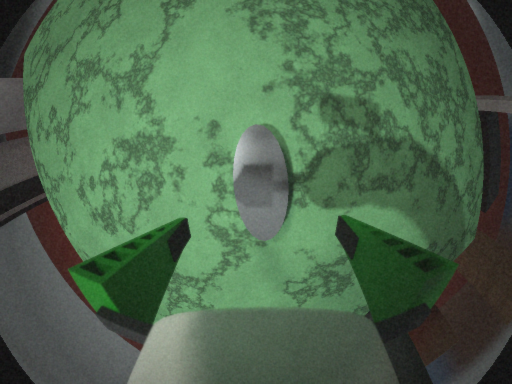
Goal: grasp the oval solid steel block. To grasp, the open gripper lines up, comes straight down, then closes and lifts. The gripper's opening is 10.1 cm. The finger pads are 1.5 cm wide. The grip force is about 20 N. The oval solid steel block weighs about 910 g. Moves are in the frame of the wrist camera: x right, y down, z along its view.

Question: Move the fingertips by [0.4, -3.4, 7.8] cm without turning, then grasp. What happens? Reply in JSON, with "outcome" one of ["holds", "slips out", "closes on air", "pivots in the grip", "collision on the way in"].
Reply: {"outcome": "holds"}

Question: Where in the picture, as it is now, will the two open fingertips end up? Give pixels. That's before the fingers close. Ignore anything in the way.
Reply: [217, 183] and [309, 181]

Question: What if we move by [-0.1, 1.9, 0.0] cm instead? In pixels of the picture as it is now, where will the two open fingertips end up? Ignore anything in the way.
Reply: [189, 253] and [332, 251]

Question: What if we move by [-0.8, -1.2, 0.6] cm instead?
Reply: [181, 209] and [322, 207]

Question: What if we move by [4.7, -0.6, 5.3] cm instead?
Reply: [257, 211] and [355, 208]

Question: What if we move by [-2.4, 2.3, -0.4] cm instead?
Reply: [160, 257] and [303, 261]

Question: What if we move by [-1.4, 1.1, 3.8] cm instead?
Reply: [190, 230] and [302, 230]

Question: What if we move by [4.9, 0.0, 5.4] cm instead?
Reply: [259, 217] and [356, 213]

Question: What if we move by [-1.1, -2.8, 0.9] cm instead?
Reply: [179, 187] and [317, 185]

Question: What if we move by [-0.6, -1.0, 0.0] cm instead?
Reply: [181, 212] and [329, 210]
